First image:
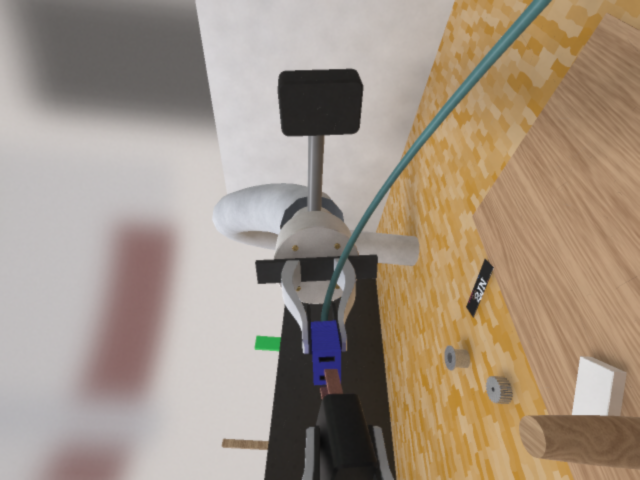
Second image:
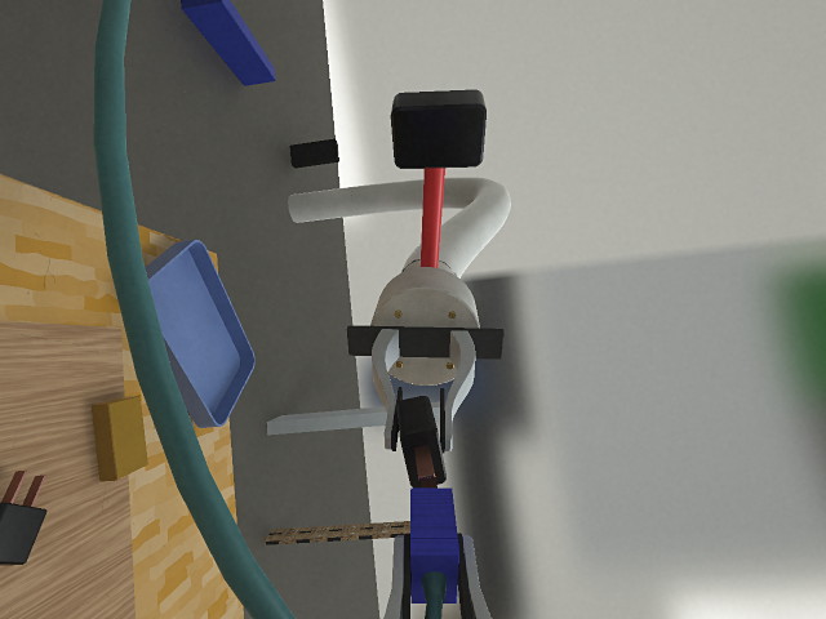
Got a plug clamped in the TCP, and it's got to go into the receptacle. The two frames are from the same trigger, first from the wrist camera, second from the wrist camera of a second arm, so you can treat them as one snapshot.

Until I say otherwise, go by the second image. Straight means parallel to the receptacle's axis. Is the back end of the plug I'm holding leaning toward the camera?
No.
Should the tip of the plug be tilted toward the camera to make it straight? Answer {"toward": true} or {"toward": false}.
{"toward": false}
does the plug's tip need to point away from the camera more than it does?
yes
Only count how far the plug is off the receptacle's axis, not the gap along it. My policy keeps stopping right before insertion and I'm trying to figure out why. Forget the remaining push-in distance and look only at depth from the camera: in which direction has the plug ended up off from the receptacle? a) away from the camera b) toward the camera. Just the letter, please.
b
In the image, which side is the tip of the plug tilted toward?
Right
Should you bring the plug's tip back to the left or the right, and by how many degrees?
The left, 5°
